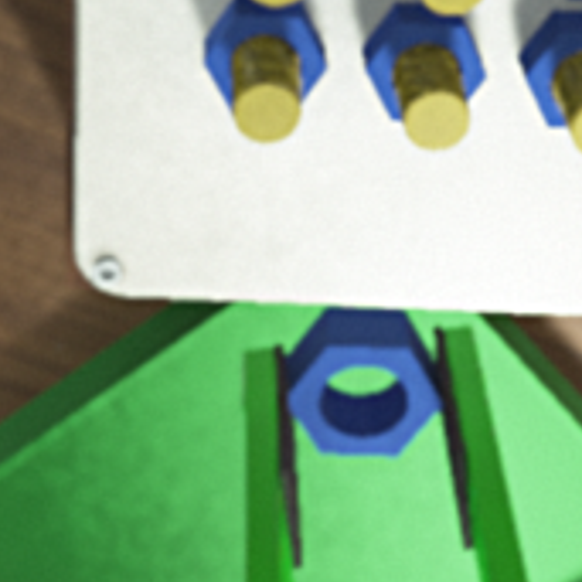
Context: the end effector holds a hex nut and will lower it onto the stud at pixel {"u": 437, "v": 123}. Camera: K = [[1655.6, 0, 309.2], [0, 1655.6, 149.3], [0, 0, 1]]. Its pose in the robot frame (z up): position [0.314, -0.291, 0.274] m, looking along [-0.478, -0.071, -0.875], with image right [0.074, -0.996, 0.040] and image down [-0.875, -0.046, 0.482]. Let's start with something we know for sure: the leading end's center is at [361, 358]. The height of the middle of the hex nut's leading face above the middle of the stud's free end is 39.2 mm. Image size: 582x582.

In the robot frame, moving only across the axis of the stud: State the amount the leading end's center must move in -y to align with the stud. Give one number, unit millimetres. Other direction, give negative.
12.2
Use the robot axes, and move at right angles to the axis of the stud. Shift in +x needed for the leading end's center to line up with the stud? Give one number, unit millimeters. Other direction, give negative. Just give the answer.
12.1
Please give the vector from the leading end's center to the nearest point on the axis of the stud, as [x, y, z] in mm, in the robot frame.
[12.1, -12.2, 0.0]
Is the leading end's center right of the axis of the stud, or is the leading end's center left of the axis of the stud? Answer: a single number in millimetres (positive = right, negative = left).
-14.8
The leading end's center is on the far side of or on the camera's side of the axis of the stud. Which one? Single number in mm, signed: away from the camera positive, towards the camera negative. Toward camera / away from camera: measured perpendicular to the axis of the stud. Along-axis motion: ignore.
8.8
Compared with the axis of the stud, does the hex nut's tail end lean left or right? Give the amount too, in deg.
Left, 2°
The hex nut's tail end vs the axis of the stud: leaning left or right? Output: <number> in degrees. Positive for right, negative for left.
-2
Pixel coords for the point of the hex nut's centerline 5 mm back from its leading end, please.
[362, 384]
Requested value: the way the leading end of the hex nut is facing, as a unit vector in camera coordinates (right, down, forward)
[-0.01, -0.50, 0.86]
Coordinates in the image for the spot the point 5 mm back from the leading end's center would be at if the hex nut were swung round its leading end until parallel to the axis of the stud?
[363, 383]
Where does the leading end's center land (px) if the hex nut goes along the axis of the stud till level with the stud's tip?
[342, 194]
